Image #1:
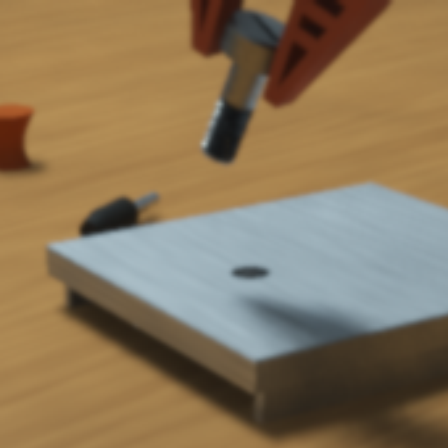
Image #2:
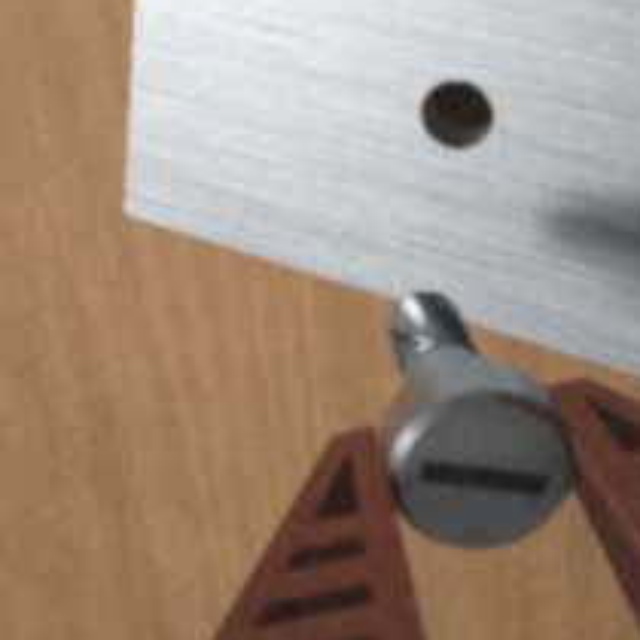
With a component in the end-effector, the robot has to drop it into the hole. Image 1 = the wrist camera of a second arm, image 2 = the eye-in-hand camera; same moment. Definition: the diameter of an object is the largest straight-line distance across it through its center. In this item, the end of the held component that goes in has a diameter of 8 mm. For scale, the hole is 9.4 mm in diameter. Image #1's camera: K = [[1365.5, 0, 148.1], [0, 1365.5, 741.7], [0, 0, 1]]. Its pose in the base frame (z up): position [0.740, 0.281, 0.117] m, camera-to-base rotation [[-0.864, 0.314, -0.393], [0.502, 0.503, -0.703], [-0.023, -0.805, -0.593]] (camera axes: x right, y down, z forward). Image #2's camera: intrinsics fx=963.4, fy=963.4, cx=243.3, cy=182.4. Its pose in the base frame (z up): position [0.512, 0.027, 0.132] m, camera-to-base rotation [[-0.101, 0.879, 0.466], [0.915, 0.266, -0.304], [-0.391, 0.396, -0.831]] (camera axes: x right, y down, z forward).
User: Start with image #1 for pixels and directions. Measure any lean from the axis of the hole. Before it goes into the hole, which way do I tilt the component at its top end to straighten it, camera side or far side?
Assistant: Far side
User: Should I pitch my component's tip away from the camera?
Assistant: No.
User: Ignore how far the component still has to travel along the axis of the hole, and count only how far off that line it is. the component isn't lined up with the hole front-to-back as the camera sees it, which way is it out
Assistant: forward, toward the camera
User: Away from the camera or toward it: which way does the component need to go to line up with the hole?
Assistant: away
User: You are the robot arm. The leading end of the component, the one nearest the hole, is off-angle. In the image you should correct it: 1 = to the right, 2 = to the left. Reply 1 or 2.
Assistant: 1
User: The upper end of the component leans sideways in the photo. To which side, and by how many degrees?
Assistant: Right, 20°
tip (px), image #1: [217, 154]
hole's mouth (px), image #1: [250, 272]
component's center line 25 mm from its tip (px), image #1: [260, 41]
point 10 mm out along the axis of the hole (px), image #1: [251, 228]
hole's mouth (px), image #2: [456, 115]
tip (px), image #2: [423, 322]
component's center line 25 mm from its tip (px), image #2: [476, 458]
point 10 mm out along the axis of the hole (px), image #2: [439, 143]
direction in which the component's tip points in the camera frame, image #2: [0.00, -0.31, 0.95]
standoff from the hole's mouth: 28.7 mm
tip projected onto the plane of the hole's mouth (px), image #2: [474, 210]
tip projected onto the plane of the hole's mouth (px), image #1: [216, 288]
